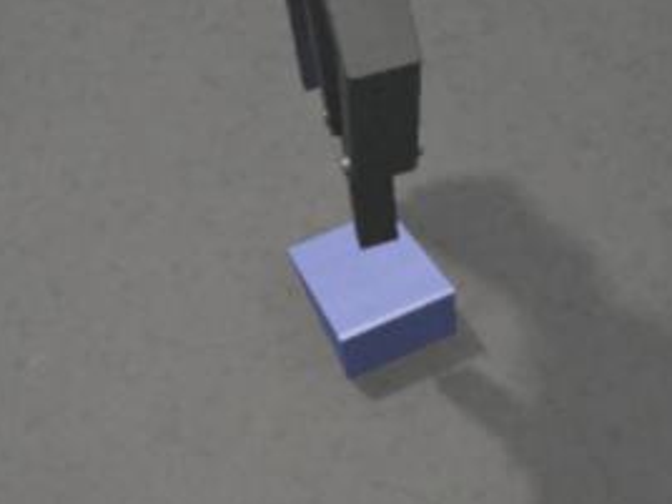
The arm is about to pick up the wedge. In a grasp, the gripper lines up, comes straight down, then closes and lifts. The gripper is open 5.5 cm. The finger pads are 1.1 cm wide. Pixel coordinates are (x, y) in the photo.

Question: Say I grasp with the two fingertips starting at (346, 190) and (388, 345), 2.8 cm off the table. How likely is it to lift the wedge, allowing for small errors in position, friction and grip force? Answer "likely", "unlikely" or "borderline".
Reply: unlikely
